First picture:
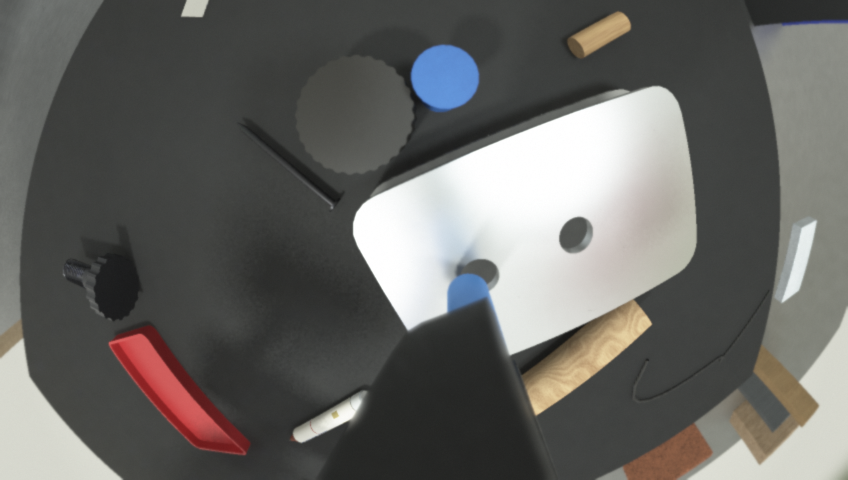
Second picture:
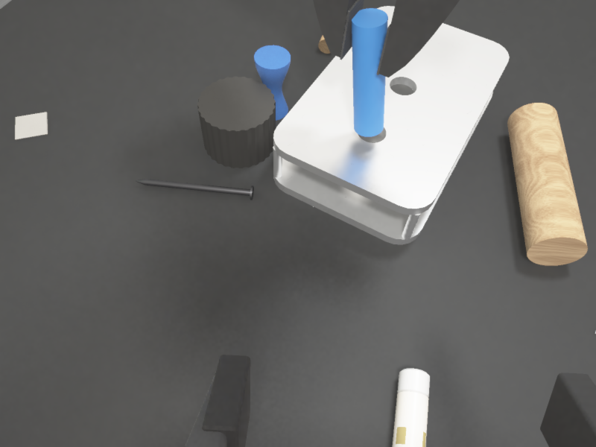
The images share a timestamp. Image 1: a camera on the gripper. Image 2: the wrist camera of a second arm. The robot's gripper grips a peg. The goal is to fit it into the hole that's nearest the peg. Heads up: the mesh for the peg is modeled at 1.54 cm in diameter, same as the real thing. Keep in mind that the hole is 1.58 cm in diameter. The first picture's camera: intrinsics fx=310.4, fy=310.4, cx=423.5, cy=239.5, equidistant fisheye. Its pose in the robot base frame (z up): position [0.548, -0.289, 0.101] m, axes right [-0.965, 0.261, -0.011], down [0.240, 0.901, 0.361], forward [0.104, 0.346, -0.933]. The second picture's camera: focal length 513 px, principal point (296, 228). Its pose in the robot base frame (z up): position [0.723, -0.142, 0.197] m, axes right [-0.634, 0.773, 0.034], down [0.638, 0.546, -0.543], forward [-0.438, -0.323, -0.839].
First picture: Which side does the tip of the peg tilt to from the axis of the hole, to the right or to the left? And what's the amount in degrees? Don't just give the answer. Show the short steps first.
Tip at (467, 293)
10 mm back along its center line: (469, 304)
If it were straight, that would be at (471, 308)
The difference has a component of 0.5 px to the left
At about 2.94 px/mm, that's 0.5 / 2.94 = 0.2 mm
Its back end leans asin(0.2 / 10) = 1° that way, so its tip points to the right
Answer: Right, 1°
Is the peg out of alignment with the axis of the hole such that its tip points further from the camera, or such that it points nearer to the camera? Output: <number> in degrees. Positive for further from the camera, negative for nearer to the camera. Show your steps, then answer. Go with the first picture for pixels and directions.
If it were straight, the peg would be seen about 32° from end-on
It's seen about 23° from end-on
Its back end leans 32 - 23 = 9° nearer to the camera, so its tip points further from the camera
Answer: 9
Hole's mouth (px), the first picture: (480, 276)
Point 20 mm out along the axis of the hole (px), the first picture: (488, 304)
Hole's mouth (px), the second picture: (371, 132)
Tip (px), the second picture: (368, 126)
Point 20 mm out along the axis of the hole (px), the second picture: (378, 104)
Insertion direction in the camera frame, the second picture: [-0.03, 0.54, 0.84]
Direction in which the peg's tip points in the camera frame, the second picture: [0.10, 0.61, 0.79]
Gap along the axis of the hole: 9.0 mm
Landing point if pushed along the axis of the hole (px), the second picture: (366, 138)
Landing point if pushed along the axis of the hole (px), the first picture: (465, 281)
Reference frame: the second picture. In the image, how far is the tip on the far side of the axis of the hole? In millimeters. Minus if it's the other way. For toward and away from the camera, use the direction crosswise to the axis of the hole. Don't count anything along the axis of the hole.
-5.7
